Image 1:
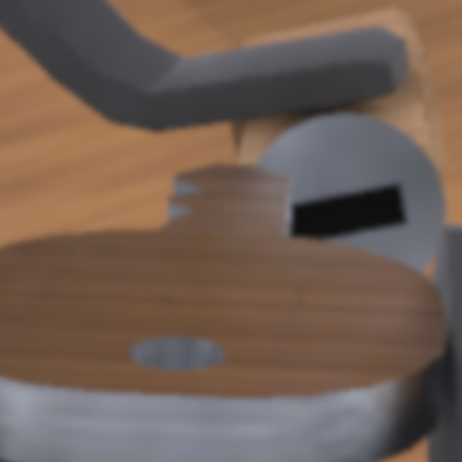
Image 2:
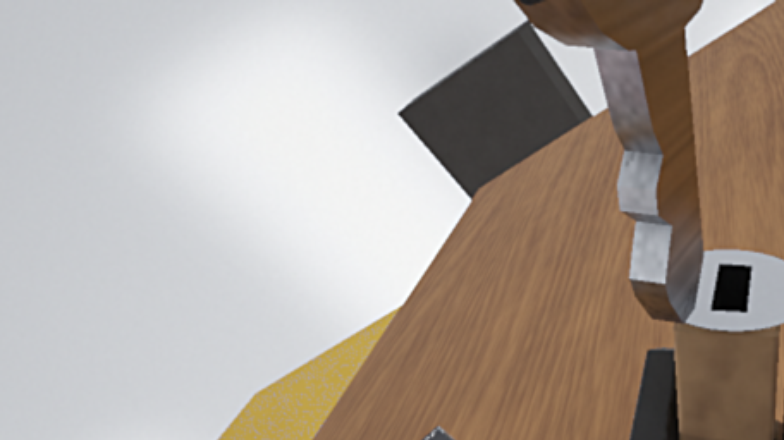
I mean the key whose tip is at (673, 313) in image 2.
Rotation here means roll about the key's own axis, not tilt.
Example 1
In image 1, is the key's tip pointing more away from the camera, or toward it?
away
